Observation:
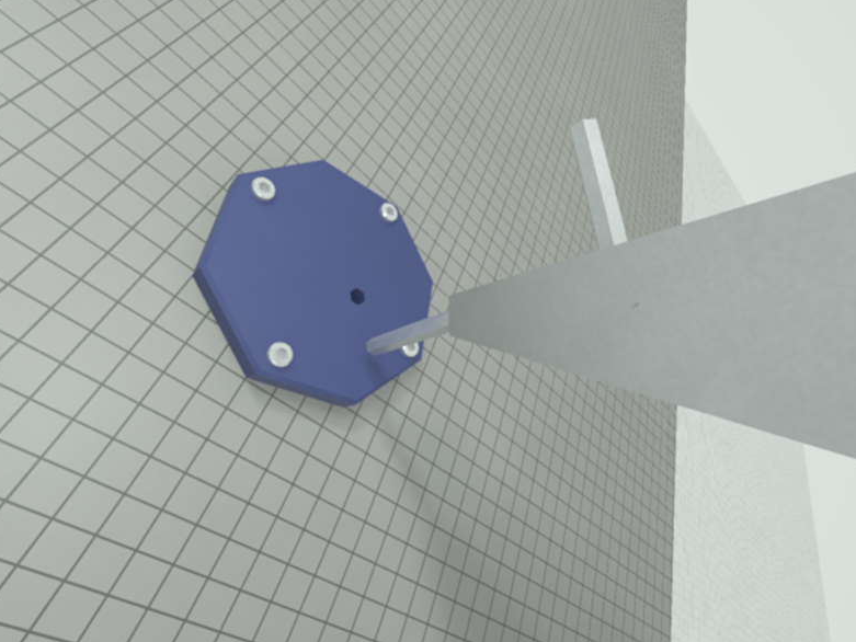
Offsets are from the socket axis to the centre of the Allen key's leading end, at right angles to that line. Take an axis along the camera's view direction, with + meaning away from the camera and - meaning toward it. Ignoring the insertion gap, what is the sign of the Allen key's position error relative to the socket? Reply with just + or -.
-

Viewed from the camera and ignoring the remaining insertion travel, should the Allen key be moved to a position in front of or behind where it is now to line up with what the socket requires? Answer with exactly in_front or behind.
behind

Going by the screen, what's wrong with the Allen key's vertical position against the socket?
It's low

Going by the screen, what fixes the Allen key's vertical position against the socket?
Bring it higher
